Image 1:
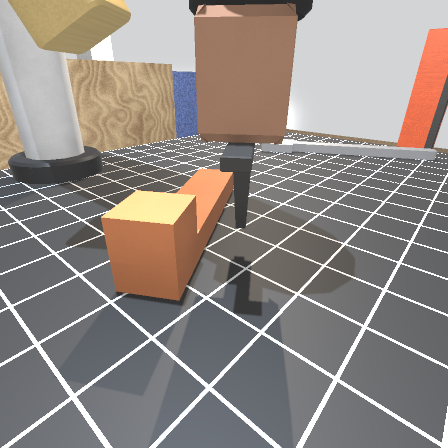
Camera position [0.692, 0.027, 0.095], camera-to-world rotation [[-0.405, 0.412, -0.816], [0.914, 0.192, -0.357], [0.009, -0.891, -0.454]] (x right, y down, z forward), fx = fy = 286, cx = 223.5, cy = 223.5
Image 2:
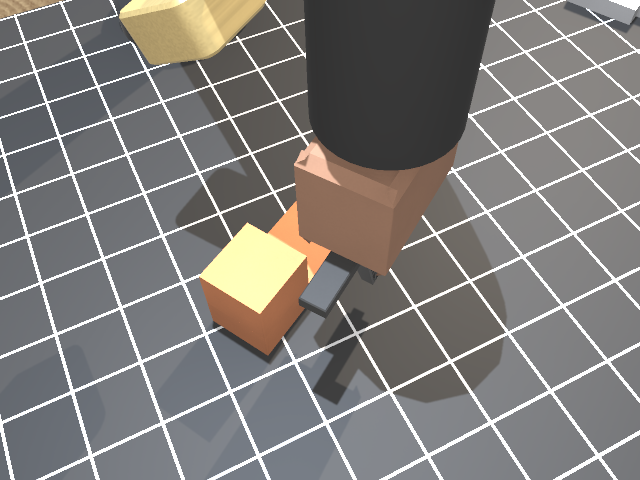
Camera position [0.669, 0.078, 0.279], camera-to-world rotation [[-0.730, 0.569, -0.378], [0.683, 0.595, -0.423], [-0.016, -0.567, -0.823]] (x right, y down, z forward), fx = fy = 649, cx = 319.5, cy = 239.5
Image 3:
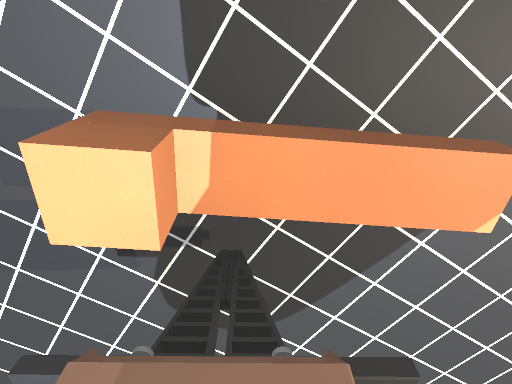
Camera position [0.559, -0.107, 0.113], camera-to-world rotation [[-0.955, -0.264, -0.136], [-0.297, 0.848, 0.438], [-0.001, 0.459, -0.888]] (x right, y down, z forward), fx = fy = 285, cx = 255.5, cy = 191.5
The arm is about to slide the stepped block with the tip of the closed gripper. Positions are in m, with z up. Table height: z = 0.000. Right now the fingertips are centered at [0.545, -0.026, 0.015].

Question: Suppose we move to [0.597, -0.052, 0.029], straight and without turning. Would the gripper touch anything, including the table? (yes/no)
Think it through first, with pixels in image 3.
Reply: Path of the gripper's tip: [231, 255] to [94, 184]
Height above the table: 0.015 m to 0.029 m
After 0.029 m, a finger hits the stepped block at [152, 250].
Answer: yes

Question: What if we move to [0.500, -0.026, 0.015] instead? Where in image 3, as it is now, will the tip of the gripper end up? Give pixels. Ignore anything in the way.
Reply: [327, 278]

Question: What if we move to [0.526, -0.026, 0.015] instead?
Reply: [273, 265]
